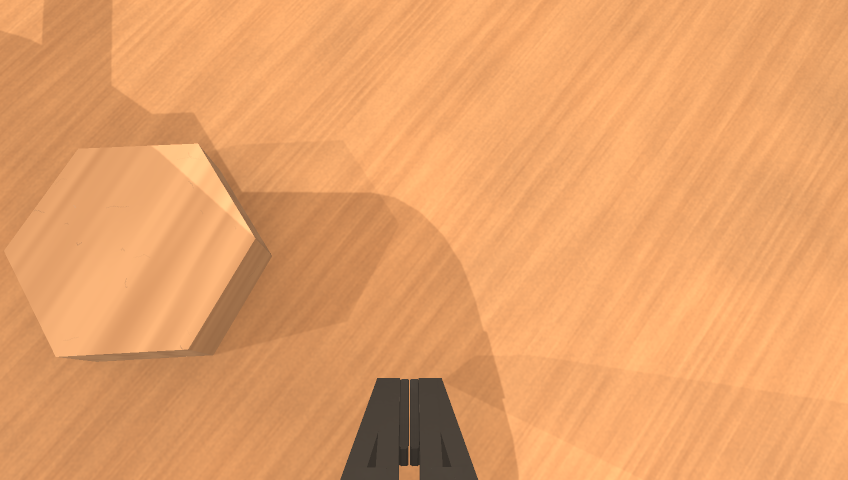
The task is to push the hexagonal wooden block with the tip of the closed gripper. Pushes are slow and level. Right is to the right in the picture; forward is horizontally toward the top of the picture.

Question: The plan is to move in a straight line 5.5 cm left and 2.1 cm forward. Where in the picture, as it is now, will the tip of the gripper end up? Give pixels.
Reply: (133, 281)

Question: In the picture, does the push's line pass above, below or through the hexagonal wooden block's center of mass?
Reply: Below it

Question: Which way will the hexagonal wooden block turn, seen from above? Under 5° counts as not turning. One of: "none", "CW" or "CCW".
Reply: CW

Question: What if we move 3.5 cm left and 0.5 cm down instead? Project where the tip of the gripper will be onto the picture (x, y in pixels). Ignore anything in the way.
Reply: (236, 388)
